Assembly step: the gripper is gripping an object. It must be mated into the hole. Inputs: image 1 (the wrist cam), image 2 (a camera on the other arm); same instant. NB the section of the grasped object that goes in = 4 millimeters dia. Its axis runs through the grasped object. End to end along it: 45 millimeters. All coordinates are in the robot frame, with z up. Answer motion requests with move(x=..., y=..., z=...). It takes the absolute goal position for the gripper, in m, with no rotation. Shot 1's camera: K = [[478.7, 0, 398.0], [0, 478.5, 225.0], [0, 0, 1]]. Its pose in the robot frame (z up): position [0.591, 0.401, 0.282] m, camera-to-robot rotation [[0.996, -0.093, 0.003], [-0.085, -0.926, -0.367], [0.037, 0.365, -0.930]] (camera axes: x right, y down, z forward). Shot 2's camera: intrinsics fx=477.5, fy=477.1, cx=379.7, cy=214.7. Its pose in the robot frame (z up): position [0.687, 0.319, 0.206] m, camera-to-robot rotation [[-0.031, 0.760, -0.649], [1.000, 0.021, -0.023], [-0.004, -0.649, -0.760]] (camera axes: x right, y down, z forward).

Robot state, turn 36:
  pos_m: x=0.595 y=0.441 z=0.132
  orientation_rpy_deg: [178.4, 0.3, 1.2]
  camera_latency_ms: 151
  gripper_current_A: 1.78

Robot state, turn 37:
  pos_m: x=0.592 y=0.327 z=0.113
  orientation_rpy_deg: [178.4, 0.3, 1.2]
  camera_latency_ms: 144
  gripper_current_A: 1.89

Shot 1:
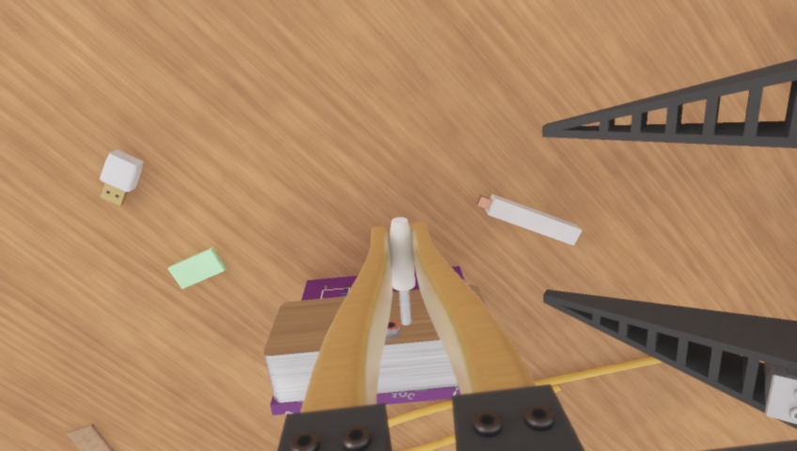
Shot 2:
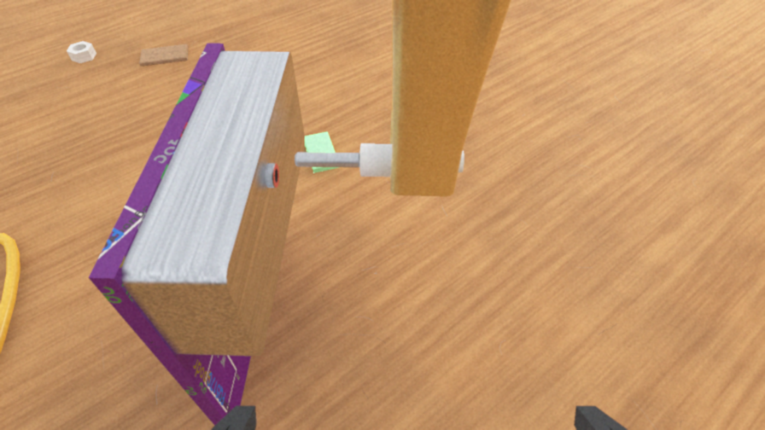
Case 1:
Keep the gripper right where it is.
move(x=0.592, y=0.327, z=0.113)
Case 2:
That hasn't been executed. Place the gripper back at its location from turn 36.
move(x=0.595, y=0.441, z=0.132)
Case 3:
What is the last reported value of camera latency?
144 ms
